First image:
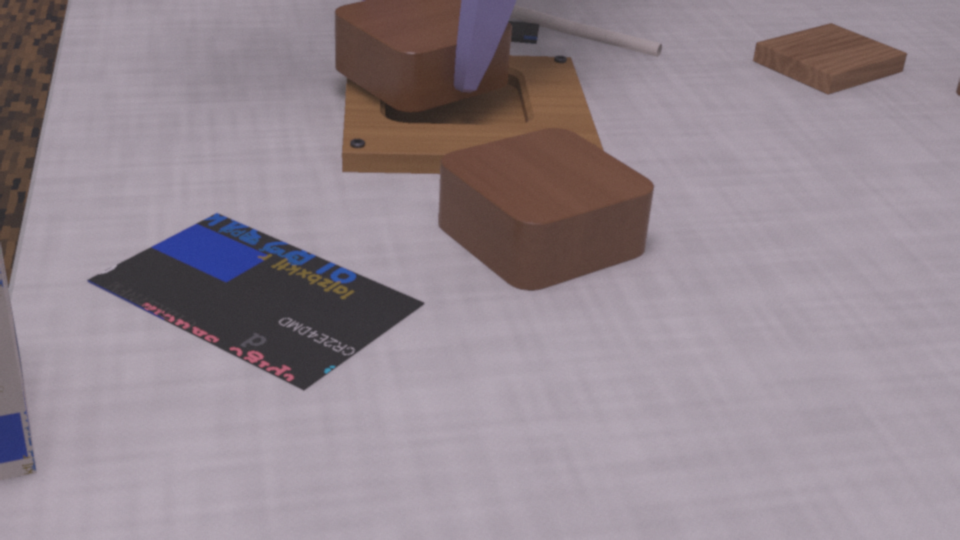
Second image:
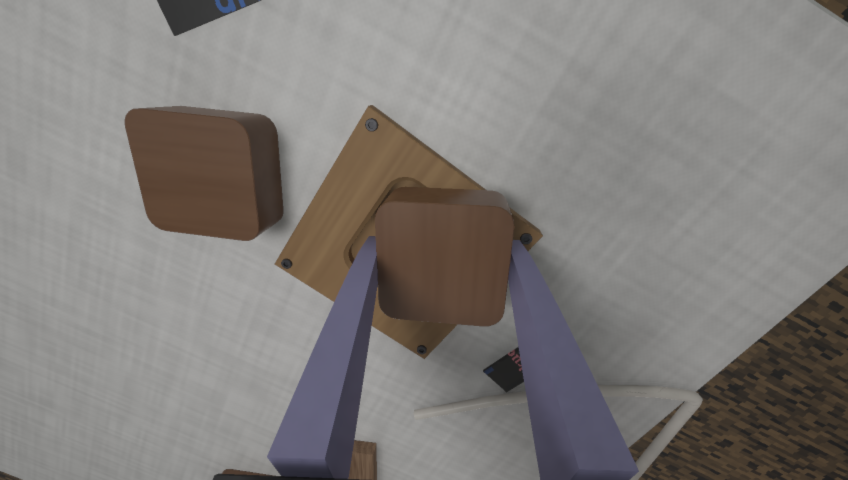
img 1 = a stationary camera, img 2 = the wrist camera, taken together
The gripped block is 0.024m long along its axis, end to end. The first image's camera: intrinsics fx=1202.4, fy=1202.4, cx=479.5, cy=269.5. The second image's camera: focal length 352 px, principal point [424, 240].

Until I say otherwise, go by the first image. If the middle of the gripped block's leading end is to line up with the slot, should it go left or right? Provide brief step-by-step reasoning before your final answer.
Leading end at [421, 74], slot at [454, 92]
Gap along the axis ≈ 3.8 mm
Pushed straight in, it lands at [420, 83]
Its miss has a component of 34.5 px left
Scale that way ≈ 2.51 px/mm
Offset = 34.5 / 2.51 = 13.7 mm
Answer: Right
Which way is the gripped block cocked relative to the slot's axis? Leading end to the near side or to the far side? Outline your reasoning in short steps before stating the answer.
Leading end at [421, 74]
20 mm back along its center line: [422, 27]
If it were straight, that would be at [422, 27]
The difference has a component of 0.5 px to the near side
At about 0.91 px/mm, that's 0.5 / 0.91 = 0.5 mm
Its rear end leans asin(0.5 / 20) = 1° that way, so its leading end points to the far side
Answer: Far side
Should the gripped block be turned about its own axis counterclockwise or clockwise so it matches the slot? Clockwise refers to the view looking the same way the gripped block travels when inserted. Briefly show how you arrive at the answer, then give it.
Across its leading end, its midline runs from [364, 89] to [474, 60]
Matched to the slot, that would run from [353, 73] to [488, 76]
So it's rolled about 35° counterclockwise
Answer: Clockwise
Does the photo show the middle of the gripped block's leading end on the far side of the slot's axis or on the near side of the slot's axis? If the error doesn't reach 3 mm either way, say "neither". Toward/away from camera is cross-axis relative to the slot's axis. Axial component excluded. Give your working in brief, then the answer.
The first image: leading end at [421, 74], slot at [454, 92]
The second image: leading end at [445, 244], slot at [416, 251]
Let g be the gap along the axis, d the offset away from the first image's camera, and s the offset to the right in the first image
s ≈ -13.7 mm
In the first image it looks 6.3 mm out along the axis: 0.92 g + 0.4 d + 0.01 s = 6.3
In the second image it looks 12.2 mm across the axis (right is positive): 0.92 d - 0.4 s = 12.2
Solving: g = 3.8 mm, d = 7.3 mm
Answer: Far side
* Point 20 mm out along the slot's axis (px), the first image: [457, 44]
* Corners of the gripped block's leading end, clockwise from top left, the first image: [327, 65], [434, 38], [516, 84], [405, 116]
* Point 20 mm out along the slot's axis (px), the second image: [410, 271]
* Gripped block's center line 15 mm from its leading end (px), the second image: [443, 258]
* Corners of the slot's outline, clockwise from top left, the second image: [401, 173], [497, 242], [429, 318], [341, 260]
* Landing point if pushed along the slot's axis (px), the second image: [445, 241]
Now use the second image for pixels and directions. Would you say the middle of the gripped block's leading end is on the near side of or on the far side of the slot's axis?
Near side
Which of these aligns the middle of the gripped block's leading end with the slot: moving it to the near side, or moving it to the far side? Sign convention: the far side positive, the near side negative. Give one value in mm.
+8.6
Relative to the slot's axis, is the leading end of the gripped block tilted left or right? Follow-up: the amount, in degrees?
1 degree right
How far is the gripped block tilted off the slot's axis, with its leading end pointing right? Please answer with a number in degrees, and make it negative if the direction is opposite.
+1
